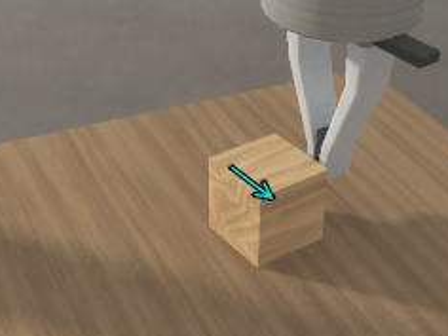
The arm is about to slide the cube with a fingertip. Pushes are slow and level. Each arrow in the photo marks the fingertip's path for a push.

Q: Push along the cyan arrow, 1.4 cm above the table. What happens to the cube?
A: It slides, and turns clockwise by about 10° (seen from above).
